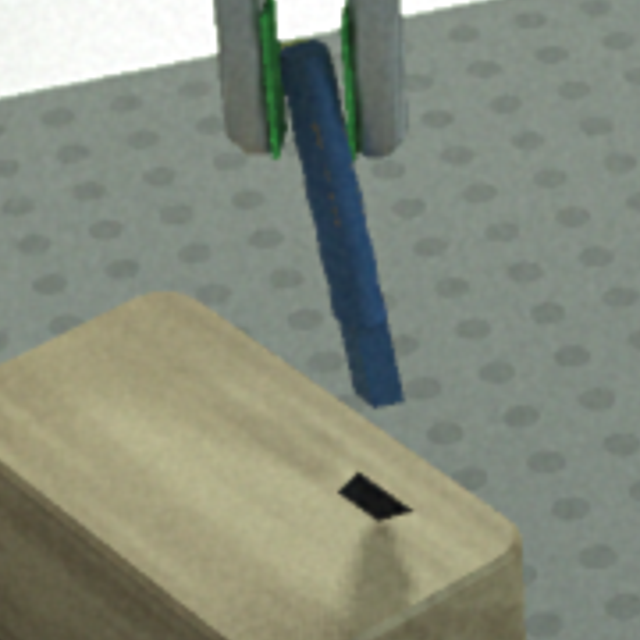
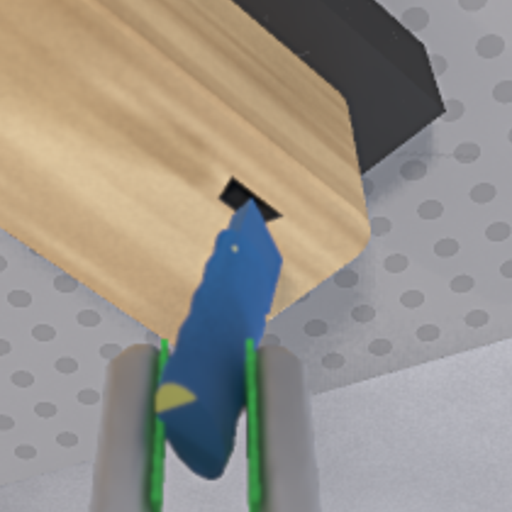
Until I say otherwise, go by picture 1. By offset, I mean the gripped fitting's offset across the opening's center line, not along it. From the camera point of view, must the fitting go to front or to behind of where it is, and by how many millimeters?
To front, 4 mm
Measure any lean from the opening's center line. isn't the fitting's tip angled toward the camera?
yes
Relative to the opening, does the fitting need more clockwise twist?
No.
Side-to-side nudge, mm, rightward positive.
-1 mm
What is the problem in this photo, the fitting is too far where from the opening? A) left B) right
B
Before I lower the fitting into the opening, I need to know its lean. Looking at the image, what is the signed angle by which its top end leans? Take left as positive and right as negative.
8°
